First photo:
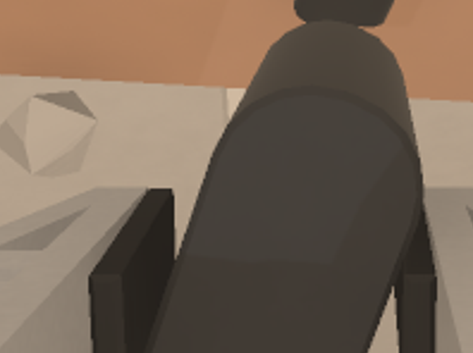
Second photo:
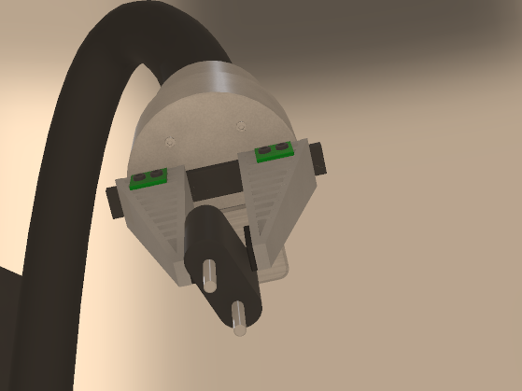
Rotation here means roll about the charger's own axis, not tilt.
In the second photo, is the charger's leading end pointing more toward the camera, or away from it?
toward
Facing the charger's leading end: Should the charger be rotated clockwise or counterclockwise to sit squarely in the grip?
clockwise
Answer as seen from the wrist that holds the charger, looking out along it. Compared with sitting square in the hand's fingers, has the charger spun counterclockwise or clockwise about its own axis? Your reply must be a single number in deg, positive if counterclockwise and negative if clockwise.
-20
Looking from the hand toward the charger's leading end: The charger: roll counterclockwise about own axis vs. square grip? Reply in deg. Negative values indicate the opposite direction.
-20
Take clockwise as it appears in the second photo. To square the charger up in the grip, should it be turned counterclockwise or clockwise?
clockwise
